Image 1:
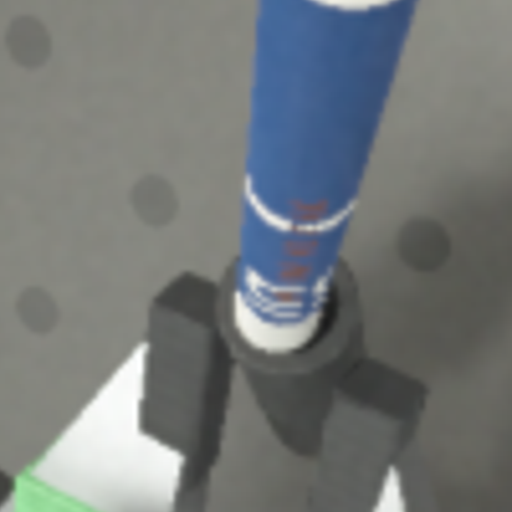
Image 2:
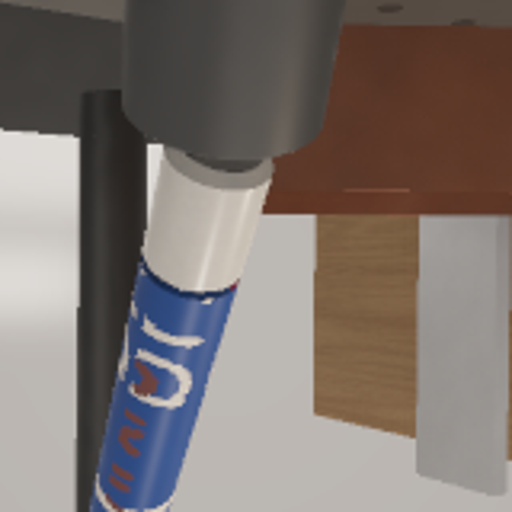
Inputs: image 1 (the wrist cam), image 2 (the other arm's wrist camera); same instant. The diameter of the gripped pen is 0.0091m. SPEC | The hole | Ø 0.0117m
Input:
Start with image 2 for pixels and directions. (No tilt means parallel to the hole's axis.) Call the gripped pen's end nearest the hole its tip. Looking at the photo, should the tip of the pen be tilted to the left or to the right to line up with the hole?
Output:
To the left.
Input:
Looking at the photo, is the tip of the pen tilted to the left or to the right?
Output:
To the right.
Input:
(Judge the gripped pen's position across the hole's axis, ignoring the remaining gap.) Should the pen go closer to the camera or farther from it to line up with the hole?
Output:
Farther
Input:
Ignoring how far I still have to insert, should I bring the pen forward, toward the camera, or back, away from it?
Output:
I should bring it back.
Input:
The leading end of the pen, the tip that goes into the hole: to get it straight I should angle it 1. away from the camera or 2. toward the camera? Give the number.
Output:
1
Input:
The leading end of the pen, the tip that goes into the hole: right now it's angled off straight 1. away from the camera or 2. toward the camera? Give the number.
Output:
2
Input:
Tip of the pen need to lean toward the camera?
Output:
No
